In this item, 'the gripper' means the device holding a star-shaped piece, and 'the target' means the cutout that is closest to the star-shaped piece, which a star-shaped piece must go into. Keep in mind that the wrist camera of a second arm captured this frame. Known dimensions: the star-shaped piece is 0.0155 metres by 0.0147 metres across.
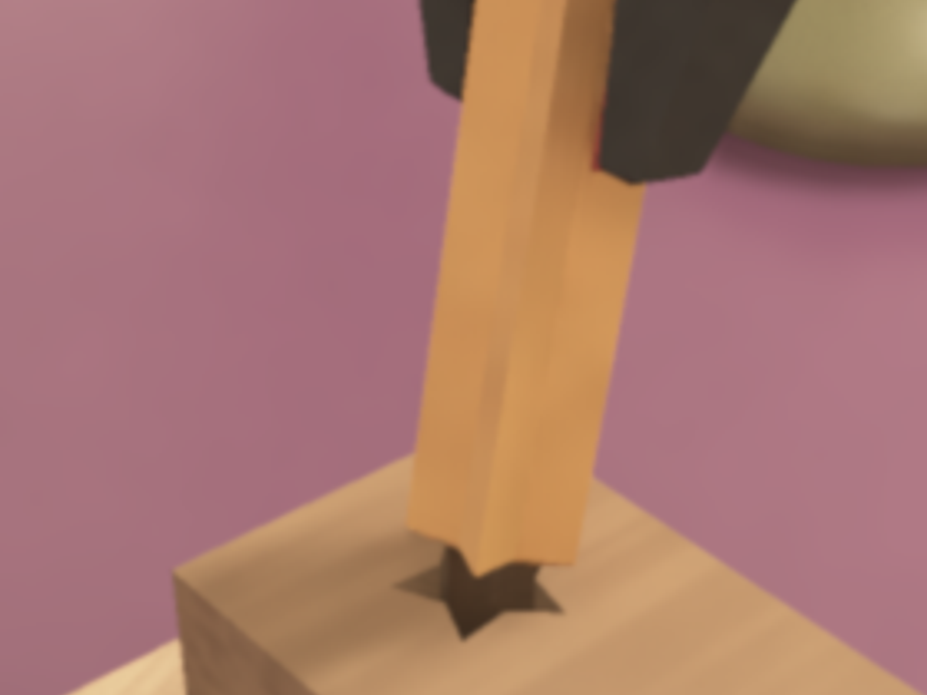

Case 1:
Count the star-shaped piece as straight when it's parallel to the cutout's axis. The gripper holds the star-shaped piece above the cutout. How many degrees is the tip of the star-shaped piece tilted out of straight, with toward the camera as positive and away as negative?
+9°

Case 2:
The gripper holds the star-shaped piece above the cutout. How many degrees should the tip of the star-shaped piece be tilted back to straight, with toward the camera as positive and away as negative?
-9°

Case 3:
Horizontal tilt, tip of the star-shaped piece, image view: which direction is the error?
Left

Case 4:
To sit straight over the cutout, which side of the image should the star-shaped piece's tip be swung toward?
Right

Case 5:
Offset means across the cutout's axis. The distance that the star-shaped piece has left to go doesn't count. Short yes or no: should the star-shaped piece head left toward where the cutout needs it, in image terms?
Yes

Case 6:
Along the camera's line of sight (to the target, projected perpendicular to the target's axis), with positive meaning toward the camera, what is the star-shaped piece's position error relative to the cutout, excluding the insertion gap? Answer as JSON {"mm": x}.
{"mm": -1.5}

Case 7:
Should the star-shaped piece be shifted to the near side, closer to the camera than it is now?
Yes
